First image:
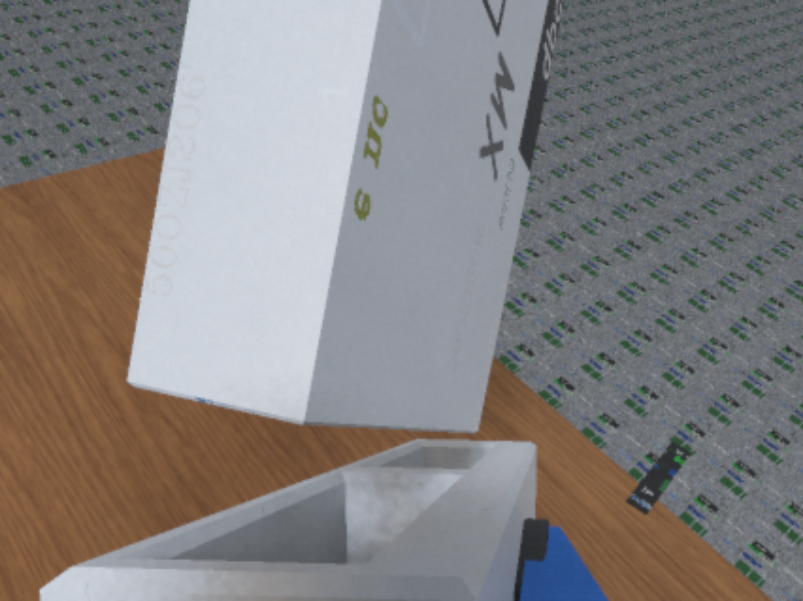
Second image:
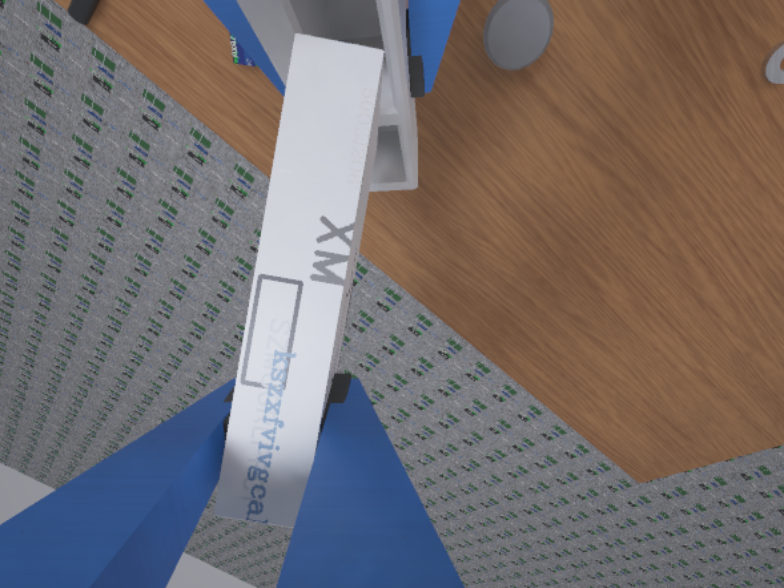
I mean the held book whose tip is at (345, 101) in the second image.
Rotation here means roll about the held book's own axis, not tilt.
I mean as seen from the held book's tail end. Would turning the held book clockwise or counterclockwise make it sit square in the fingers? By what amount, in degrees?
Counterclockwise, 3°
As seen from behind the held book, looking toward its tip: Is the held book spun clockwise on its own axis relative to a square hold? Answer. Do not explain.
Yes
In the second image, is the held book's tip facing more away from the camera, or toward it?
Away
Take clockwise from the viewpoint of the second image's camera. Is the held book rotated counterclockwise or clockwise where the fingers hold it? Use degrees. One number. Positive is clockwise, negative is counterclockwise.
3
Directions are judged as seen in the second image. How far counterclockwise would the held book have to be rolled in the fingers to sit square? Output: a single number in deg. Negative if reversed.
3
